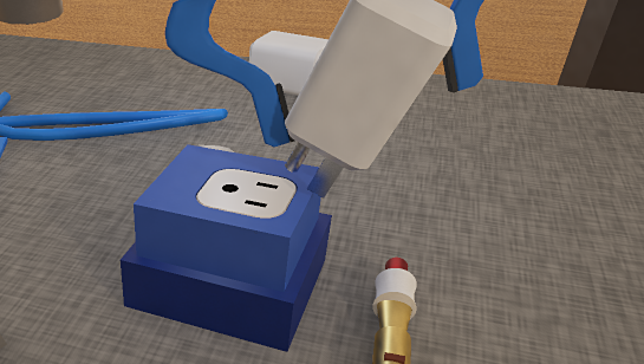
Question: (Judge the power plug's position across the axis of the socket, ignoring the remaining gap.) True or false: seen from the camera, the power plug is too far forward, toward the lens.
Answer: False

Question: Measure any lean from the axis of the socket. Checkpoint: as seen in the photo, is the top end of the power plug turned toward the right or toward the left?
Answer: right

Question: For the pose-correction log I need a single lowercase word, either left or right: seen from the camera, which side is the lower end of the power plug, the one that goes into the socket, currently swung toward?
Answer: left

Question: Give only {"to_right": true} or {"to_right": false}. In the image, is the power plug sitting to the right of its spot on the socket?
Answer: {"to_right": true}

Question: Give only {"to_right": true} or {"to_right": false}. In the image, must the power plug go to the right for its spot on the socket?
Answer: {"to_right": false}

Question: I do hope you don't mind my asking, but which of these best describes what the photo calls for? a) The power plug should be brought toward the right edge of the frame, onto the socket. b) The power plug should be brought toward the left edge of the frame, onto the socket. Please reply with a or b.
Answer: b

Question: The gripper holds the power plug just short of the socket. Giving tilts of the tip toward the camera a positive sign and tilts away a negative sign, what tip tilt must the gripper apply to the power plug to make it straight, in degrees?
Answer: +2°

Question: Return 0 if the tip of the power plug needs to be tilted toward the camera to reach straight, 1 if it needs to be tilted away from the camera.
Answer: 0

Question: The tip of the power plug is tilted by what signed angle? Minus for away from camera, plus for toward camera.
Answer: -2°
